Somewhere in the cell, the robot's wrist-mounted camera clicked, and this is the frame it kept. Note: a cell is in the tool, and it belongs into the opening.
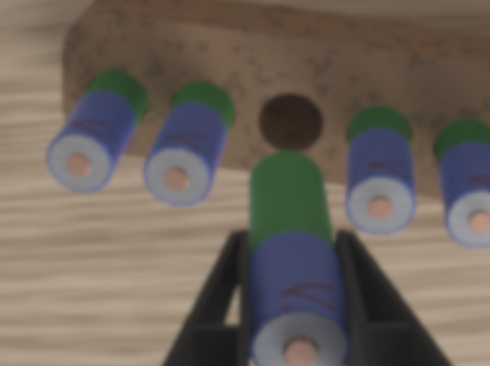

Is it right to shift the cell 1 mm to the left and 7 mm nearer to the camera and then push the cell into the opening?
No. That move goes the wrong way. Tilt the cell's back end 7 degrees to the left and 4 degrees further from the camera, pivoting on its leading end. Shift the cell 1 mm to the left and 7 mm further from the camera. Then guide it straight in.
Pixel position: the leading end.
(286, 184)
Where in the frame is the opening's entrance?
(290, 123)
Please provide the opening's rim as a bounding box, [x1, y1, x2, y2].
[257, 93, 323, 152]
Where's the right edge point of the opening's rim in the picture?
(323, 128)
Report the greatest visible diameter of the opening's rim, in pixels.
66 px
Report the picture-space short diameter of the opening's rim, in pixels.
59 px
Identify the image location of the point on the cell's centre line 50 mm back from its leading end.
(300, 349)
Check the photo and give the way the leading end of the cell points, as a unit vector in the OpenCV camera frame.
[0.00, -0.45, 0.89]
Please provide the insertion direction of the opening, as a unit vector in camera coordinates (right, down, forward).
[0.12, -0.48, 0.87]
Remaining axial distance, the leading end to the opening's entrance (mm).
39 mm
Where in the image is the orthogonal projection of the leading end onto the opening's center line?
(274, 212)
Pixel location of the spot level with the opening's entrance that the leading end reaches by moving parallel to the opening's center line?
(300, 97)
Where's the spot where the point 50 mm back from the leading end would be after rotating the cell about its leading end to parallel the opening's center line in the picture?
(256, 360)
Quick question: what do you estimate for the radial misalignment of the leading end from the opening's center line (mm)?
7 mm
